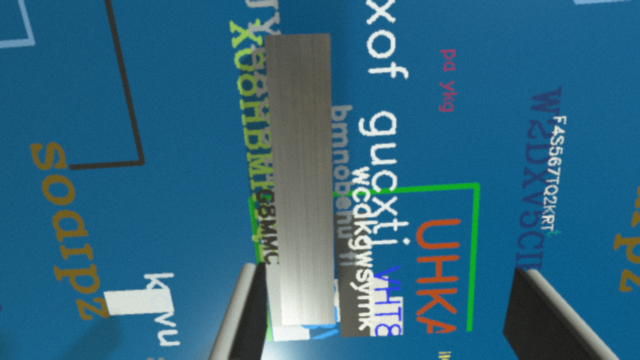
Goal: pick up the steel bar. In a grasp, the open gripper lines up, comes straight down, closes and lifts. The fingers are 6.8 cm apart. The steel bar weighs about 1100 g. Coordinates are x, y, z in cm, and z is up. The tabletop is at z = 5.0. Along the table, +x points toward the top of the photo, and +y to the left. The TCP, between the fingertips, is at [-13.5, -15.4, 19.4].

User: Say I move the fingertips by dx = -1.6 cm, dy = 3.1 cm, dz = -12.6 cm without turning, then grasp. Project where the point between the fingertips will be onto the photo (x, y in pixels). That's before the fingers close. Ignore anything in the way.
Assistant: [301, 193]

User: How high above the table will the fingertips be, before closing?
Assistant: 1.7 cm

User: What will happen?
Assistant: It's held firmly, and lifts cleanly.

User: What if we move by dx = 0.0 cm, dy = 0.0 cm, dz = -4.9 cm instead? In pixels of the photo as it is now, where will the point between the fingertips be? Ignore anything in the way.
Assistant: [369, 224]

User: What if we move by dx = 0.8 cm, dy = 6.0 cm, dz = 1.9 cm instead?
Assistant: [143, 314]

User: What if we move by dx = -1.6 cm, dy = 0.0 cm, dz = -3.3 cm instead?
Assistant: [372, 282]

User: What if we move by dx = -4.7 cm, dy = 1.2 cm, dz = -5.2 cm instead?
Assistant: [336, 318]

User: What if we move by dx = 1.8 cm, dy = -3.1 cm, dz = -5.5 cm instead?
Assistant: [449, 177]

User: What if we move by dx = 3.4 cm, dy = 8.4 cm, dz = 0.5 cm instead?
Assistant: [54, 188]

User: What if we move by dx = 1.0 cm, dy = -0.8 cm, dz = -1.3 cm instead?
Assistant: [408, 244]
